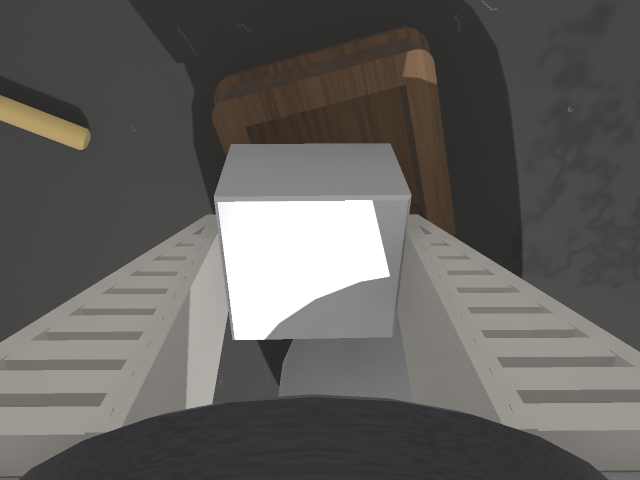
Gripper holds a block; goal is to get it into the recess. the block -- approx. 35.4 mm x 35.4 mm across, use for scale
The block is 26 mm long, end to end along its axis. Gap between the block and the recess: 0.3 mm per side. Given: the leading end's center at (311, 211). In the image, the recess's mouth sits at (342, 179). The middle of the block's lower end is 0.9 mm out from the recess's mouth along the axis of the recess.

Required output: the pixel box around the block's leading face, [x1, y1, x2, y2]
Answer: [234, 145, 386, 268]

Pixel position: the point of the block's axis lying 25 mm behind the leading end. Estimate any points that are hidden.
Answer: (313, 273)

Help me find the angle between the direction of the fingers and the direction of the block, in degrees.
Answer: 2°

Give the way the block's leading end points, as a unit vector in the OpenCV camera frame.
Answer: [-0.03, -0.55, 0.84]

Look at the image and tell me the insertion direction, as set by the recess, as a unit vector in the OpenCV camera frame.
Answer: [-0.01, -0.53, 0.85]

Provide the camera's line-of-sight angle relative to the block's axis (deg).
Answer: 30°

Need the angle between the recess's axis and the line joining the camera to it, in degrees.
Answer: 25°

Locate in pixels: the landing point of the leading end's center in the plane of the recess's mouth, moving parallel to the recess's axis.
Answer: (311, 209)

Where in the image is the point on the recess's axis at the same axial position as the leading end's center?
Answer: (342, 181)

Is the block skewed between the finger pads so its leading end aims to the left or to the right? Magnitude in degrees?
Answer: Left, 1°

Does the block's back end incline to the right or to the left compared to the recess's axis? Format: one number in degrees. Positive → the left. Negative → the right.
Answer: -1

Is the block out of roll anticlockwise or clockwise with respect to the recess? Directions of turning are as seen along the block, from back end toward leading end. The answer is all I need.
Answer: Clockwise

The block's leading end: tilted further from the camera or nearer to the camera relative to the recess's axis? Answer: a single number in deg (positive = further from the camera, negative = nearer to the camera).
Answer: -2

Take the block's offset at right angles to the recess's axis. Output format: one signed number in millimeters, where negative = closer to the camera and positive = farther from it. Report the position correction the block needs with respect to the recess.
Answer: -7.5

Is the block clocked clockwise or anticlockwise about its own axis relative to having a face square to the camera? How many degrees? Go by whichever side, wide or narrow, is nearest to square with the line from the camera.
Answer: Clockwise, 1°
